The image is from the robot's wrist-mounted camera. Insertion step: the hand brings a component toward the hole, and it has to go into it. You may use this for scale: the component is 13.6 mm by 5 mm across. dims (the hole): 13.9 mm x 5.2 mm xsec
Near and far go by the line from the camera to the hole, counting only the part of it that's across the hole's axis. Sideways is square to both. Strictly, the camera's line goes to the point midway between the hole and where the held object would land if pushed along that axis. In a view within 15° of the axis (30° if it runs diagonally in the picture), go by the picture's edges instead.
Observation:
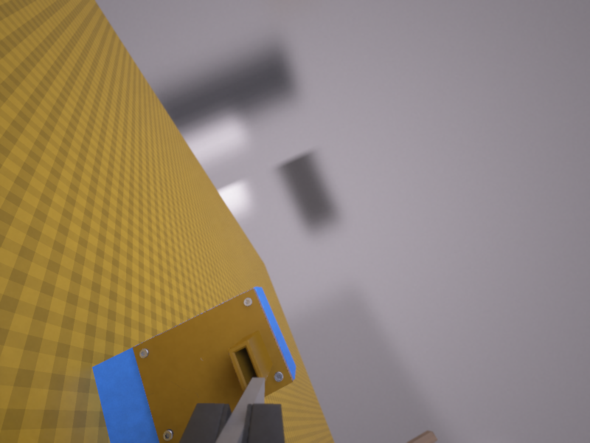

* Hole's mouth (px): [245, 366]
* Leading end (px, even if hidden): [258, 396]
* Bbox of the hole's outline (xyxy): [234, 347, 258, 386]
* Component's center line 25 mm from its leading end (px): [244, 431]
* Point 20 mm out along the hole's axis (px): [233, 383]
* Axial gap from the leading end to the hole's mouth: 0.0066 m
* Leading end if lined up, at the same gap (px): [242, 371]
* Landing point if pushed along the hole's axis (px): [260, 390]
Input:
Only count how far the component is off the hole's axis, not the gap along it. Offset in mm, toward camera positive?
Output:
-4.3 mm
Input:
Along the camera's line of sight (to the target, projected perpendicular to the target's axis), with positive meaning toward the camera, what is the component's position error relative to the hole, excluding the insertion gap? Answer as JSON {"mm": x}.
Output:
{"mm": -4.3}
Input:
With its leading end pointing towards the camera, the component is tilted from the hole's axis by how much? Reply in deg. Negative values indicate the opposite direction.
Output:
0
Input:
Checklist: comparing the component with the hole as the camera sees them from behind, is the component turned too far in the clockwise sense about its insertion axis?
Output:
Yes
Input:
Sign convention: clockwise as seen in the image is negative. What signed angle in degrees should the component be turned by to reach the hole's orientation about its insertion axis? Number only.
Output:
25
